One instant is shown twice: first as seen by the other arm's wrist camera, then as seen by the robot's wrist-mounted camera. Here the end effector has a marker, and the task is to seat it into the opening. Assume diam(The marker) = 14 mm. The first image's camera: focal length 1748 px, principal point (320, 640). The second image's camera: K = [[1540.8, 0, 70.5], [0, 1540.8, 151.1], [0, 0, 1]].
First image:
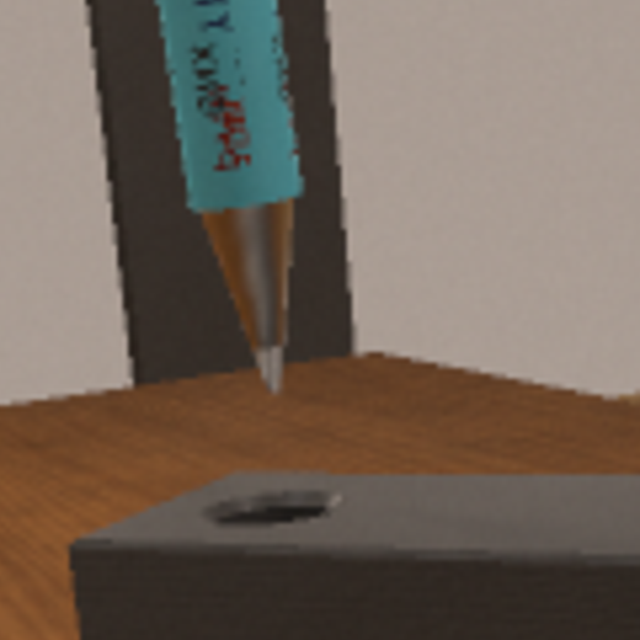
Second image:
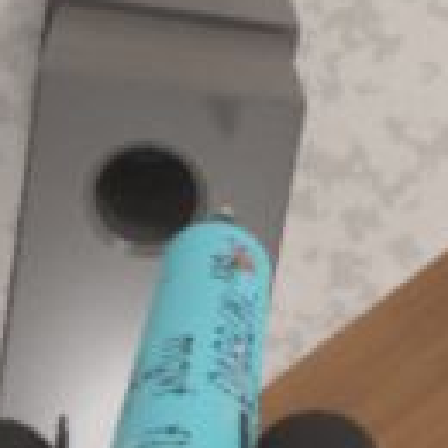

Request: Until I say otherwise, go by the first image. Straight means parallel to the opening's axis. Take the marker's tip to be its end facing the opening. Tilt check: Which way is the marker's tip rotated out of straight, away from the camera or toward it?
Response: The tip is rotated 5° away from the camera.
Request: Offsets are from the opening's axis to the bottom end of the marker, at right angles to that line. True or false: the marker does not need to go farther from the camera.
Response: True
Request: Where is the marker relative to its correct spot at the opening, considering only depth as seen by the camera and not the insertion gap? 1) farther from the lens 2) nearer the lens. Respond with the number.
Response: 1
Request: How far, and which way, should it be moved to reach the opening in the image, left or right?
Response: 2 mm left
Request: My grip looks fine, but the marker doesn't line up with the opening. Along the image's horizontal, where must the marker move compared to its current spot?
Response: To the left of it.
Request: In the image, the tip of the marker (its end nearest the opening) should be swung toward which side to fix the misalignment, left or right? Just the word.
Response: left
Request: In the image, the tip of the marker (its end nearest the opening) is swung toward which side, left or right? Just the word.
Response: right
